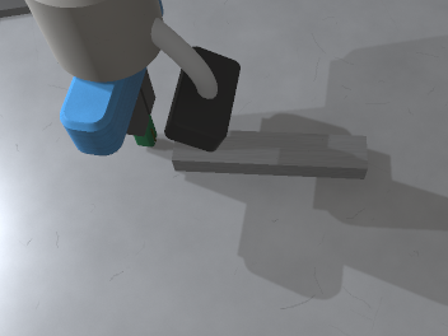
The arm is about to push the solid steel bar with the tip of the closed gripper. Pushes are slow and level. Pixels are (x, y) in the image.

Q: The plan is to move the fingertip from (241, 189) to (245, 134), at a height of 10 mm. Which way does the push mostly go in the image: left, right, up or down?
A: up

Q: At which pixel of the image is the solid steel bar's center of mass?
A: (270, 153)

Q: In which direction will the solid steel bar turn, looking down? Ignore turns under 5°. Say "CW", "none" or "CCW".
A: CW
